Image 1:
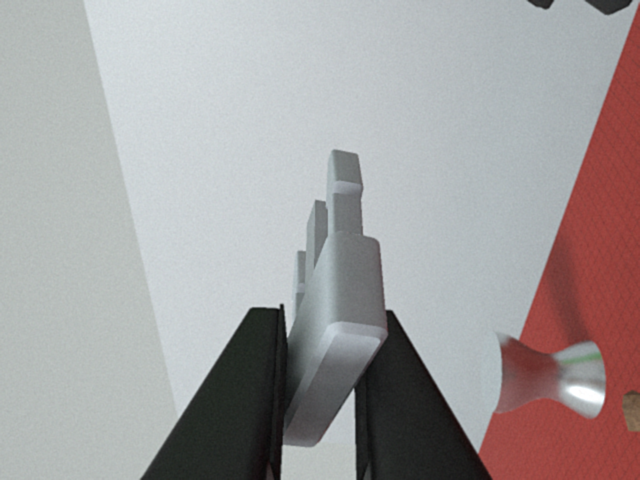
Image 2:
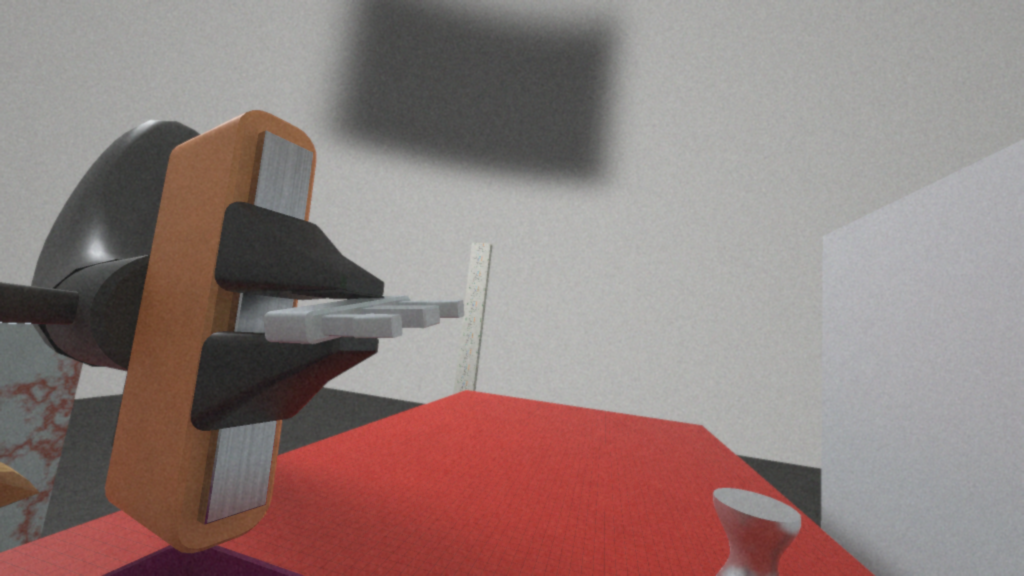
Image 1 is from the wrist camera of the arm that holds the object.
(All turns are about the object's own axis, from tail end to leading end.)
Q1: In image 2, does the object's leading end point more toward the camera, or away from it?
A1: Toward

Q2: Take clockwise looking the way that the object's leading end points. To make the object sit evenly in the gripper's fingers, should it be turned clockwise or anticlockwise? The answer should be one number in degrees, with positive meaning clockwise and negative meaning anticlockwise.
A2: -14

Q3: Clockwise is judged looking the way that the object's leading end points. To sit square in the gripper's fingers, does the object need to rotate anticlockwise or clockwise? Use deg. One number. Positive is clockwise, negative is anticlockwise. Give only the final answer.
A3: -14

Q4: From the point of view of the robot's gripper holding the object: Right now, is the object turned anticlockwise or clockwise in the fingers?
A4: Clockwise

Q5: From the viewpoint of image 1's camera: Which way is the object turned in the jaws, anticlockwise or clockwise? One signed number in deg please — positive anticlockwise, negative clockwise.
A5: -14
